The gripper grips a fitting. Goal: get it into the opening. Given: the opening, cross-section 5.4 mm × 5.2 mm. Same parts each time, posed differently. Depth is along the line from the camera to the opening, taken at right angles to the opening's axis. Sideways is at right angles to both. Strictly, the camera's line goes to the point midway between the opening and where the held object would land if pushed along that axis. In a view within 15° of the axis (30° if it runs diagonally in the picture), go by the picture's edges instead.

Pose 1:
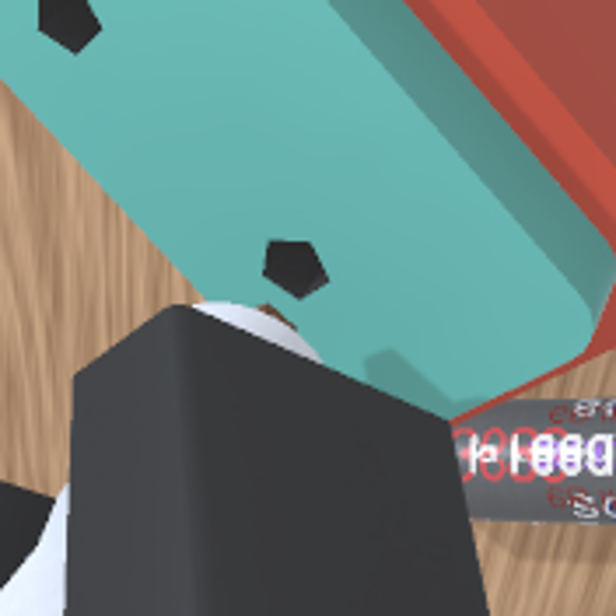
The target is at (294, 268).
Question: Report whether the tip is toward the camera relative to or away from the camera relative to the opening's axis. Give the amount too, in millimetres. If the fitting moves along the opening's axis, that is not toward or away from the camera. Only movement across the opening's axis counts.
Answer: away, 1 mm
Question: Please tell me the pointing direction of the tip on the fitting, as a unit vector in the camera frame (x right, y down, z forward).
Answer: [0.36, -0.62, 0.70]
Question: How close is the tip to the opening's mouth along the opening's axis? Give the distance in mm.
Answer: 5 mm

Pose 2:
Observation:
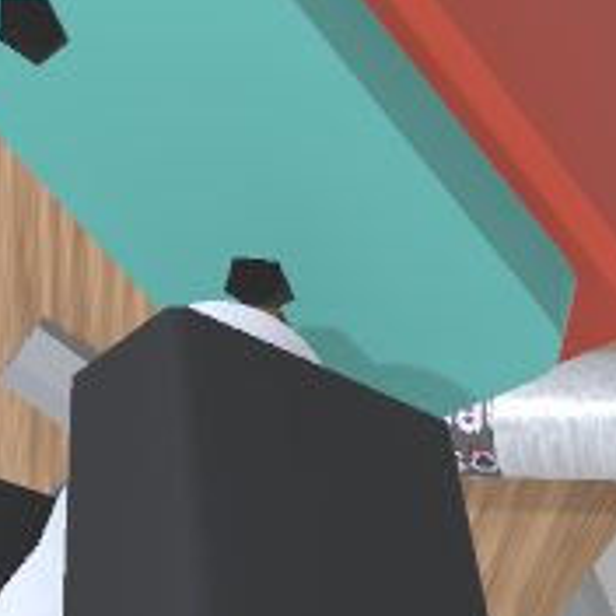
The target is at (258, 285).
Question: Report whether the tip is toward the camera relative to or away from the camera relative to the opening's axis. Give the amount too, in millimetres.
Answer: away, 1 mm
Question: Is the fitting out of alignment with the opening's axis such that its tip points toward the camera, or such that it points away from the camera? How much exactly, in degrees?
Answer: away, 1 degree
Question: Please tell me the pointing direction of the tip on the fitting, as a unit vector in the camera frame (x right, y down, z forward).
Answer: [0.36, -0.62, 0.70]
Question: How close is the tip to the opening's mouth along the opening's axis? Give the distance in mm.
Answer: 3 mm

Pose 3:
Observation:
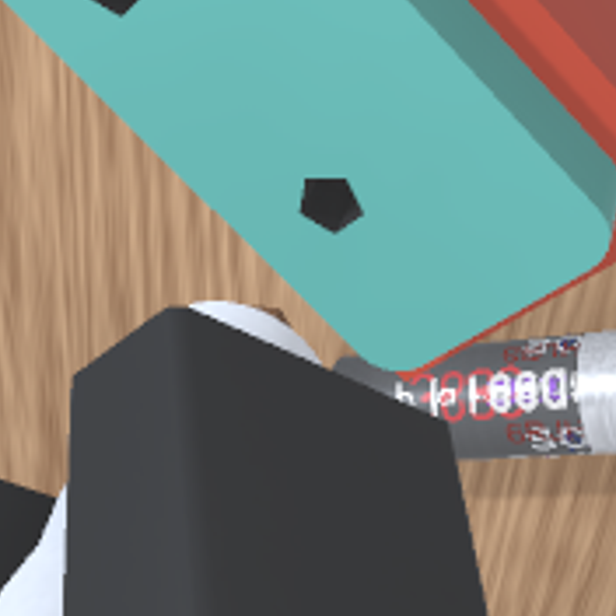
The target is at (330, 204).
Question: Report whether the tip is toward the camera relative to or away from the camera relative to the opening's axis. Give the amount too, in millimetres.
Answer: 0 mm
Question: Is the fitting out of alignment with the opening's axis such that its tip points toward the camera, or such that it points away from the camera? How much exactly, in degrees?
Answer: 0 degrees
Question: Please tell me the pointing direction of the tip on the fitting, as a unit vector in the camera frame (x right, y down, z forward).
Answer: [0.36, -0.62, 0.70]
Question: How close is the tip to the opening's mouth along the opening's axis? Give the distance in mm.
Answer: 17 mm

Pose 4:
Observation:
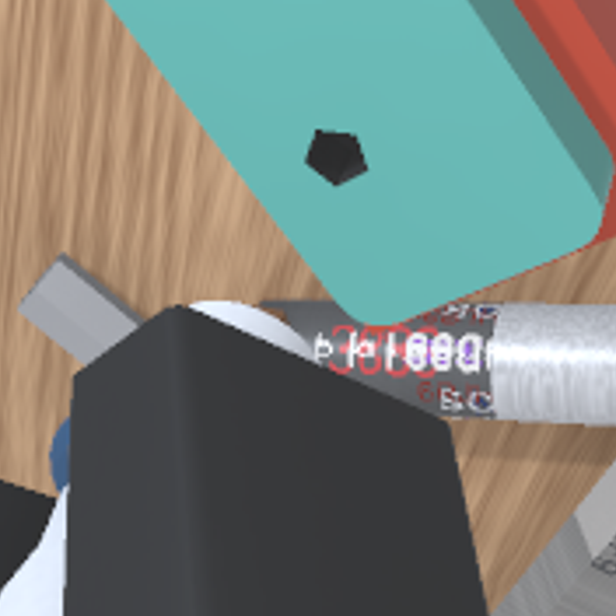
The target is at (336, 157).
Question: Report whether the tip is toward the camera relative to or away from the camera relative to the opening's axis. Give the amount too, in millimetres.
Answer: away, 1 mm
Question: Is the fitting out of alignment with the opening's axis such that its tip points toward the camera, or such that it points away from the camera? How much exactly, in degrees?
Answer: 0 degrees
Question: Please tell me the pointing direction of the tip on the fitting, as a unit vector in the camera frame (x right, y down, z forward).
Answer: [0.36, -0.62, 0.70]
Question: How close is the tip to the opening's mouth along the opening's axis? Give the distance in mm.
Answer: 22 mm

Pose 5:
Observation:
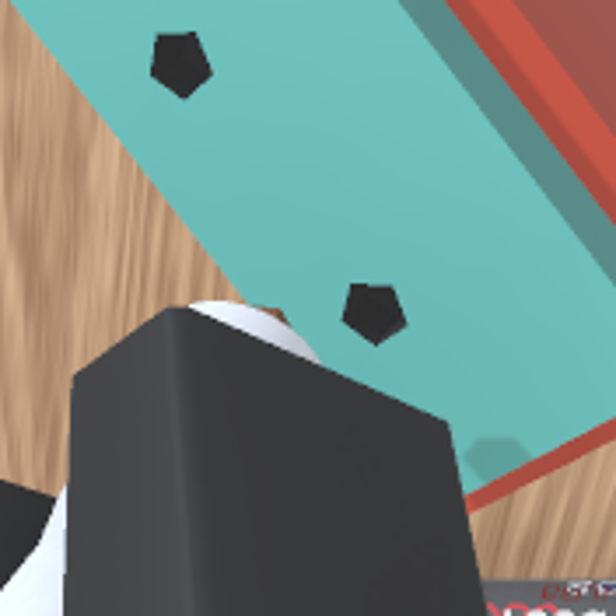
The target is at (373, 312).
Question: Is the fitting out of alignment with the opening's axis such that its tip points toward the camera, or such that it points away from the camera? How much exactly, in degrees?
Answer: toward, 7 degrees
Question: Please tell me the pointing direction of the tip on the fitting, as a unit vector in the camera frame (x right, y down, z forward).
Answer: [0.36, -0.62, 0.70]
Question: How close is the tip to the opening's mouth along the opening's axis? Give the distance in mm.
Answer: 11 mm

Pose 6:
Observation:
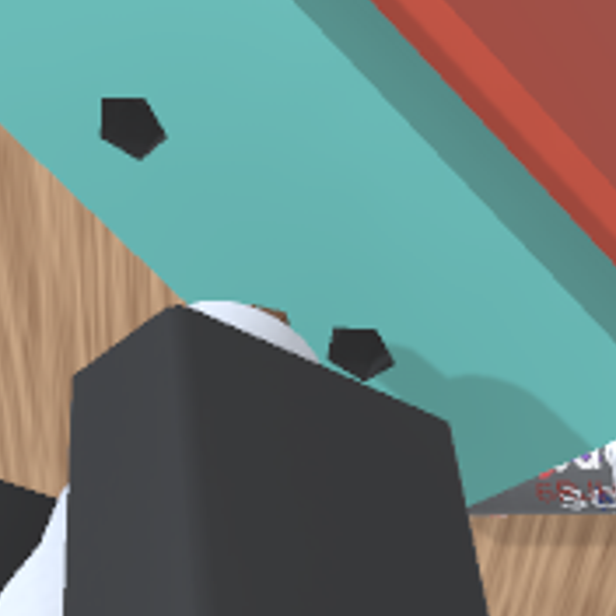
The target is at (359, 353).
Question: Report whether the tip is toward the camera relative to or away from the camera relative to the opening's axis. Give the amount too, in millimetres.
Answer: toward, 3 mm
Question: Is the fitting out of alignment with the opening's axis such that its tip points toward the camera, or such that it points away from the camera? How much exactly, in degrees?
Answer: away, 1 degree
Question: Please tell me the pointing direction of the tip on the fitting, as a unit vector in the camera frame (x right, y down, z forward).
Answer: [0.36, -0.62, 0.70]
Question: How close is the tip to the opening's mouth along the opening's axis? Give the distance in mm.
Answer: 6 mm

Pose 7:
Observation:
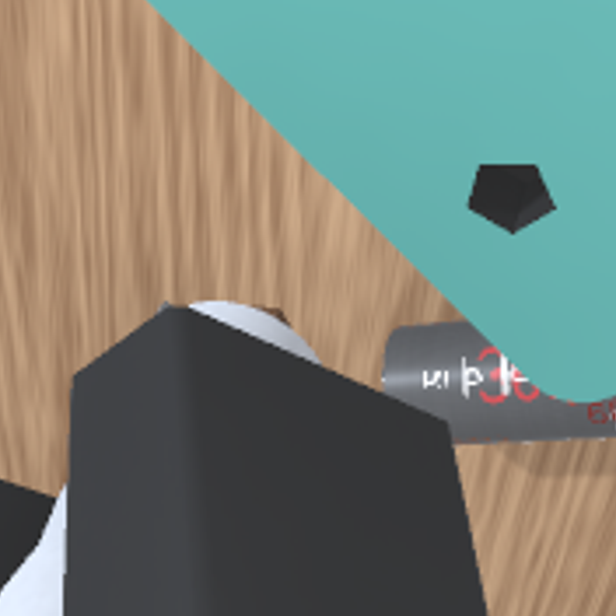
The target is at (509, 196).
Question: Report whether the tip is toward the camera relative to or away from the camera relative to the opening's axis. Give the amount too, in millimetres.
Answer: away, 17 mm
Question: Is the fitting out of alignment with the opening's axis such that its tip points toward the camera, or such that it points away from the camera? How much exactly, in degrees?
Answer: away, 2 degrees
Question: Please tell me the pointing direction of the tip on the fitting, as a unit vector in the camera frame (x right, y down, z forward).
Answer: [0.36, -0.62, 0.70]
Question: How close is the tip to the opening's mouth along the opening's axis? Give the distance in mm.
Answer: 0 mm

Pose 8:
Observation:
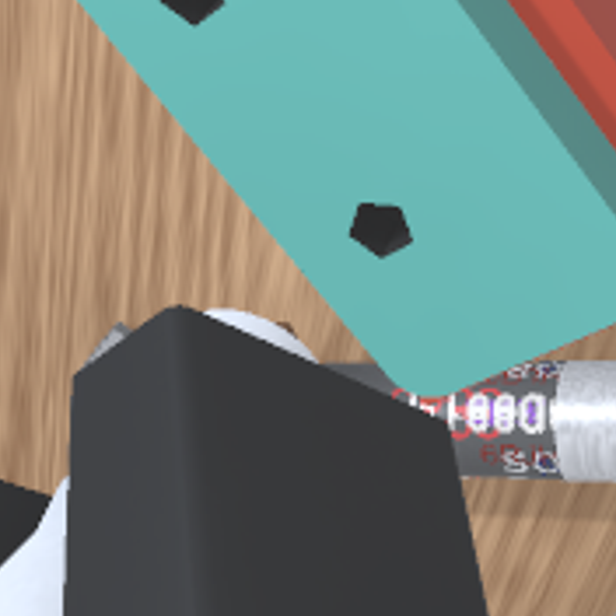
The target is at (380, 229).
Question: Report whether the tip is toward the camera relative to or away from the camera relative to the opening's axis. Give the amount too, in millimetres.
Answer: 0 mm
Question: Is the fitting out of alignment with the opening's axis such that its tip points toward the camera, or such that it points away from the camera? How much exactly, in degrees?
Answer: away, 1 degree
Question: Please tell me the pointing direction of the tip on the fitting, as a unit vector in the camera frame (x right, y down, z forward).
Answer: [0.40, -0.57, 0.72]
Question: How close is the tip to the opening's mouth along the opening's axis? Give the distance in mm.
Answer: 18 mm
